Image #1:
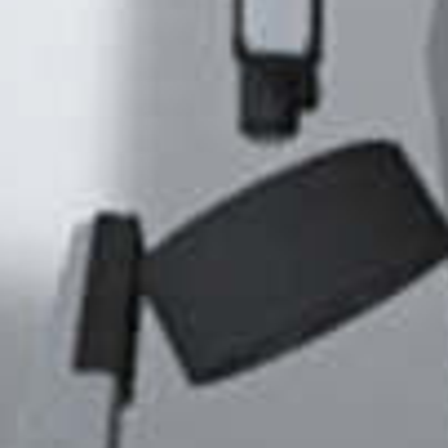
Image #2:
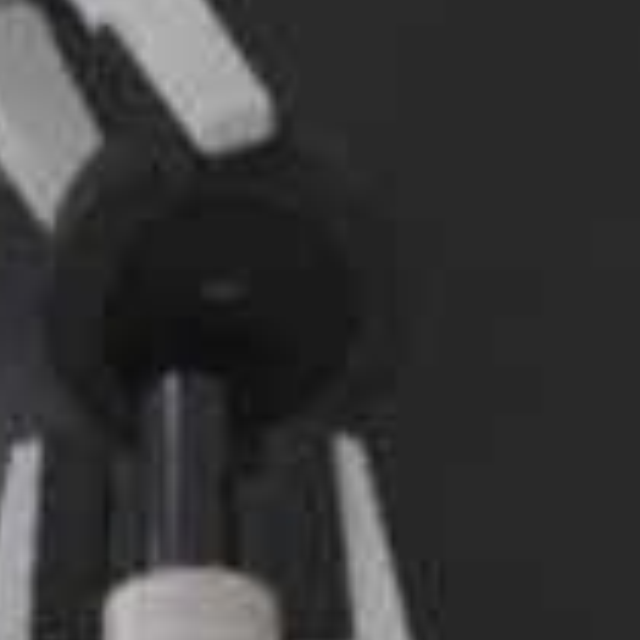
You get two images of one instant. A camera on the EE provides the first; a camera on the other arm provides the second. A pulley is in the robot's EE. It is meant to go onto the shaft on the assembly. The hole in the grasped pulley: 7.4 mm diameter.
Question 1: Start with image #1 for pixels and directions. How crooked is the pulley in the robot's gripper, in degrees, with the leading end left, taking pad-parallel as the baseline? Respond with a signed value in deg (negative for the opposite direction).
27

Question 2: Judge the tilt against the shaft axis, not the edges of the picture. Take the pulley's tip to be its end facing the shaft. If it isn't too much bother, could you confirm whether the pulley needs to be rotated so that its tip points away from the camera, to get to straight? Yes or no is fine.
No

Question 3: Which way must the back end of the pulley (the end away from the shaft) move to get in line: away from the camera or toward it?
Away from the camera

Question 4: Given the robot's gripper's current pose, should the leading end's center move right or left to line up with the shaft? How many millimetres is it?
left, 0.2 mm

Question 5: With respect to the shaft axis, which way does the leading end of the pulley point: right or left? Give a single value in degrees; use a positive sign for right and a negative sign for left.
-28

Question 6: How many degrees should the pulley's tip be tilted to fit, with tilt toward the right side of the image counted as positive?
28°

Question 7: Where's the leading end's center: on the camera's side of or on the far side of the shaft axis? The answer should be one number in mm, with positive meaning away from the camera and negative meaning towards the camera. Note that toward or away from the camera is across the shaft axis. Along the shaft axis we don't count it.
3.8

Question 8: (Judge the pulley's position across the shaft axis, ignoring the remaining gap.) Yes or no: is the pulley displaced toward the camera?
No

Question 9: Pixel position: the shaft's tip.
(268, 139)

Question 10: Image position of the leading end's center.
(269, 212)

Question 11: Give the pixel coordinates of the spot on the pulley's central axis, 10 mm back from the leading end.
(311, 290)

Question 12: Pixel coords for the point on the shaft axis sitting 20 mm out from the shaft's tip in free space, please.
(266, 320)

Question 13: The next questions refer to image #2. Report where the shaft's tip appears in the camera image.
(186, 388)

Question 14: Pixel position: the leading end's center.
(228, 318)

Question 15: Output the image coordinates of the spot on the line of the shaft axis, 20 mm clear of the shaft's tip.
(182, 216)

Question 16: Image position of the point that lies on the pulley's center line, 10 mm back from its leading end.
(220, 278)

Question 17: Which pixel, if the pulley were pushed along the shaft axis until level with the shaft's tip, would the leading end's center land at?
(232, 387)

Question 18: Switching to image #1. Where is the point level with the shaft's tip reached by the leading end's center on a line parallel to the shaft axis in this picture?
(269, 148)

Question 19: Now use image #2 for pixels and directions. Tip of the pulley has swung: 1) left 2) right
2
